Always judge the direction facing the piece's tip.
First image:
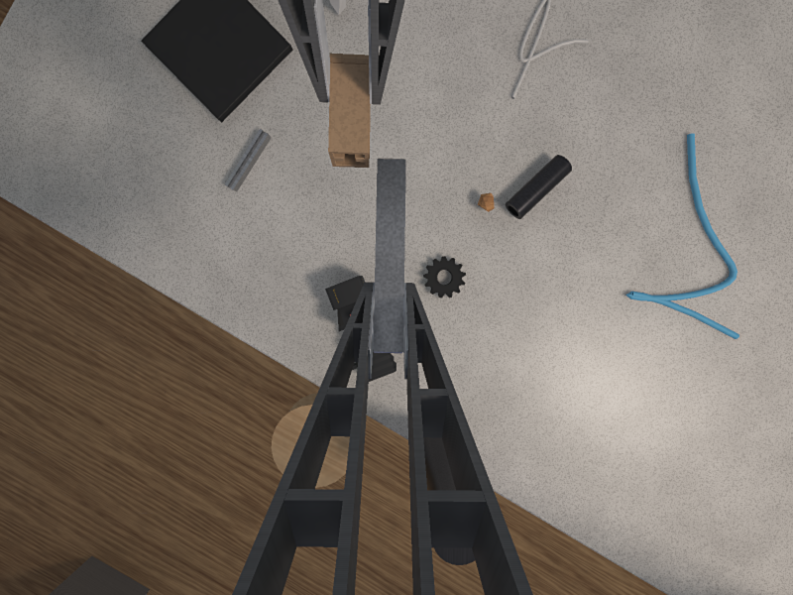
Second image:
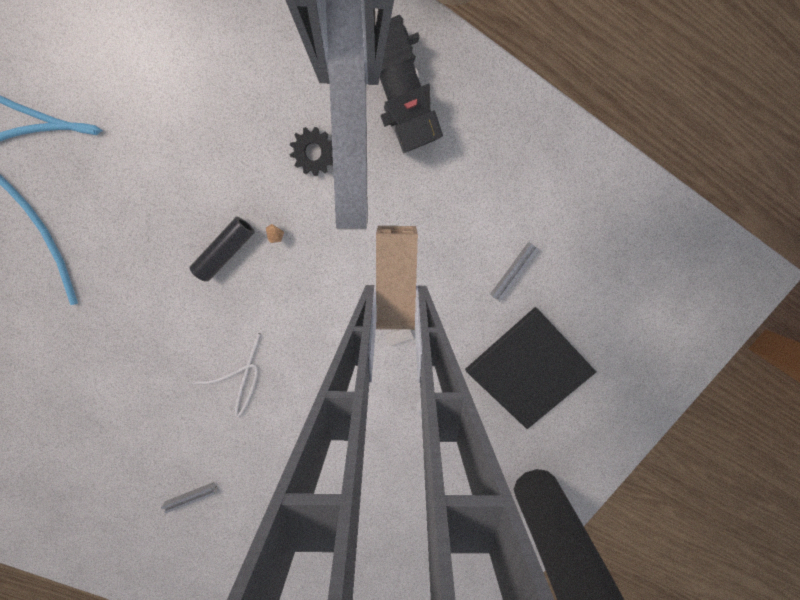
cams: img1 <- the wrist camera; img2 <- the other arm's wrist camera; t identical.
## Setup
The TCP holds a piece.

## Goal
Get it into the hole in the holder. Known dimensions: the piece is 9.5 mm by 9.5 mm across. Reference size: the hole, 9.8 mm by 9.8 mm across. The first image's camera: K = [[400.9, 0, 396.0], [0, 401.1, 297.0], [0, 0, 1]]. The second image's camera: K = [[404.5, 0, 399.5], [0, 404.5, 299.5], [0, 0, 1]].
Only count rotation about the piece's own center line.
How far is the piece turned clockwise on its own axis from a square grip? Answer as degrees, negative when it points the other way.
0
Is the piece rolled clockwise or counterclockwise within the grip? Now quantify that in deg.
0°
